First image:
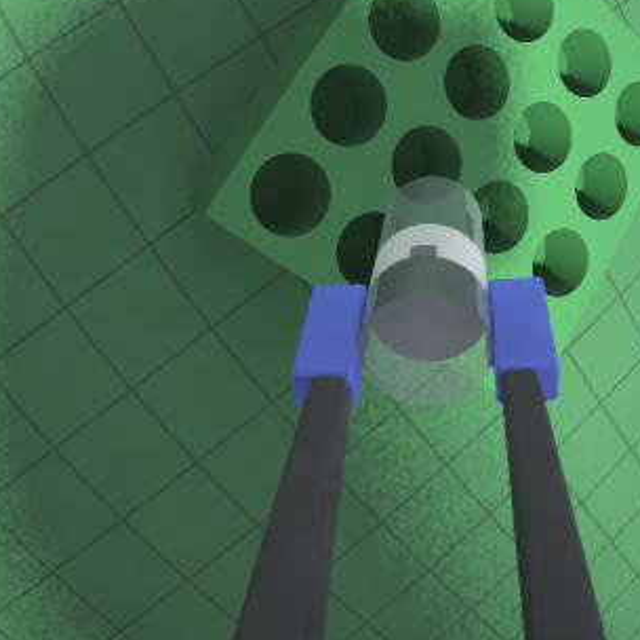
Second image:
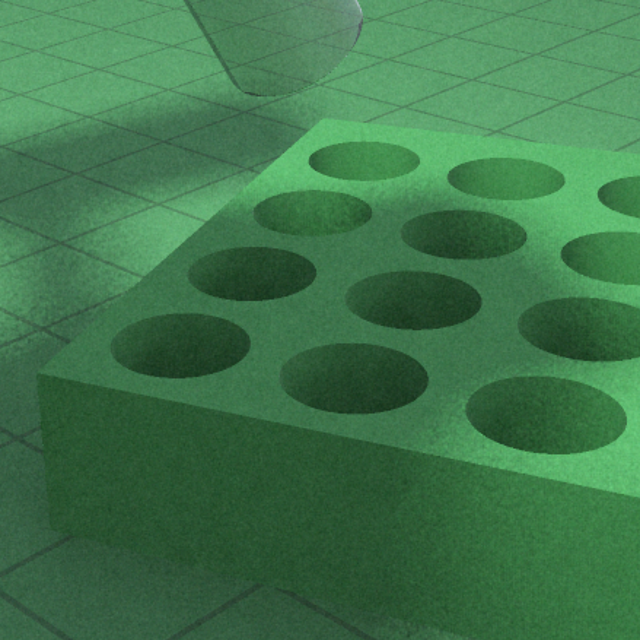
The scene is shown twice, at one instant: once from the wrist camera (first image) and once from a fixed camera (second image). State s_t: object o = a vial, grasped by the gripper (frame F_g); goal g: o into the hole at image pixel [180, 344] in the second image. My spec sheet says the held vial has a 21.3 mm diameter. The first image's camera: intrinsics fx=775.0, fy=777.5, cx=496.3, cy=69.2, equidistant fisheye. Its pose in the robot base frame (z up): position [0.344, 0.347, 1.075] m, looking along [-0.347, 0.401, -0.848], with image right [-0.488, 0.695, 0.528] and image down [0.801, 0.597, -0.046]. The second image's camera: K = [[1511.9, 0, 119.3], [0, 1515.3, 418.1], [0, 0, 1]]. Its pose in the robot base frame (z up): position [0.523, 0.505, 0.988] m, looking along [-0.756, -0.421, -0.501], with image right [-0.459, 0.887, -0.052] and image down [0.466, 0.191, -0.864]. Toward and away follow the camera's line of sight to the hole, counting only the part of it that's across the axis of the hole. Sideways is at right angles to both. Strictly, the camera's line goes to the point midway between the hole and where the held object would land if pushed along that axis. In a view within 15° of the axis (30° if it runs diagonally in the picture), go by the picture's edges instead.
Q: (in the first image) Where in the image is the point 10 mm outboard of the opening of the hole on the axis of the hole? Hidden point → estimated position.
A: [302, 199]
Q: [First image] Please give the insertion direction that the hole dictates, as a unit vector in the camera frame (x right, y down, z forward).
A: [-0.53, 0.05, 0.85]
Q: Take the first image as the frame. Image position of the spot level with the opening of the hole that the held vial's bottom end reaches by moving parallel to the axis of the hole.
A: [355, 198]
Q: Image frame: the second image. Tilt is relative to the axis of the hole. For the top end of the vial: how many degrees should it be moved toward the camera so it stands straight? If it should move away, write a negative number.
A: -22°
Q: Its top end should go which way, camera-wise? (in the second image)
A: Away from the camera.
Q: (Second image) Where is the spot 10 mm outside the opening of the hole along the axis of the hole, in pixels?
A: [178, 288]
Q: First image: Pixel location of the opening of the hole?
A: [290, 195]
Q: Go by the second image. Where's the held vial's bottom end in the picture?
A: [296, 47]
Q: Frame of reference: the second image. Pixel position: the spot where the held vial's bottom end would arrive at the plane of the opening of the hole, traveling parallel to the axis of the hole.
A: [294, 336]
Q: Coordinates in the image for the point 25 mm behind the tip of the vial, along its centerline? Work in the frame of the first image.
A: [430, 269]
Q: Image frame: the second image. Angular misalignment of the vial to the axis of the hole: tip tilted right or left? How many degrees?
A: 24° right
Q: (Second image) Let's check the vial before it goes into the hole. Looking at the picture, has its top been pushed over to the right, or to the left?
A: Left
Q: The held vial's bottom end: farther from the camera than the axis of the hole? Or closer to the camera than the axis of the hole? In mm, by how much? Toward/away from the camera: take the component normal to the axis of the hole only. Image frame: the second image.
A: 2.1 mm farther
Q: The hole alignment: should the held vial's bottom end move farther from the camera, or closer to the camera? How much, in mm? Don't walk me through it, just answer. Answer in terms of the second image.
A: 2.1 mm closer
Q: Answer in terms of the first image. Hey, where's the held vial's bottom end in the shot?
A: [433, 219]
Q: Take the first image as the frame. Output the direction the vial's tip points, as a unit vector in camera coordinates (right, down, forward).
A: [-0.05, -0.20, 0.98]
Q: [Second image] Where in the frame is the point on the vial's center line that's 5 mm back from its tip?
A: [283, 22]
